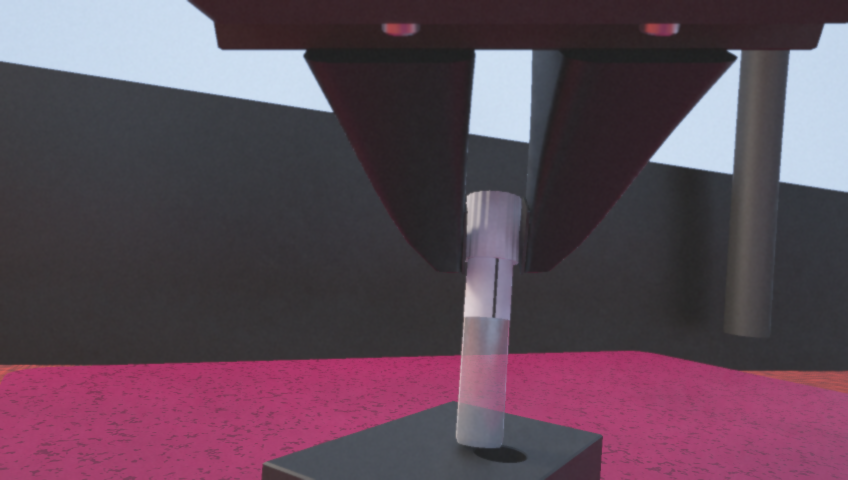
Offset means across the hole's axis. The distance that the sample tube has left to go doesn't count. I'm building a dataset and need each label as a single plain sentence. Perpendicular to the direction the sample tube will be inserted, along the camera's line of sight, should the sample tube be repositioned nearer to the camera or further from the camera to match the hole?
It should be repositioned nearer to the camera.
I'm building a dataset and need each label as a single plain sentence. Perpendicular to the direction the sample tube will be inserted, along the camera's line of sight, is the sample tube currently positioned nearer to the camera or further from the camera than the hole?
It is positioned further from the camera.
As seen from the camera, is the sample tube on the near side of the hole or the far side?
far
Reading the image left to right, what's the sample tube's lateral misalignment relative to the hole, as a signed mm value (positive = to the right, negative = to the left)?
-4.2 mm
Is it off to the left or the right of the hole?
left
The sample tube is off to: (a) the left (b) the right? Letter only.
a
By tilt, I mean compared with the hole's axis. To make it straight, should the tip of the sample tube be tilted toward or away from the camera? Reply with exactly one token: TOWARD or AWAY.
AWAY
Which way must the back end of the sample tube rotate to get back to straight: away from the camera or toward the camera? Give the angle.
Toward the camera, 9°
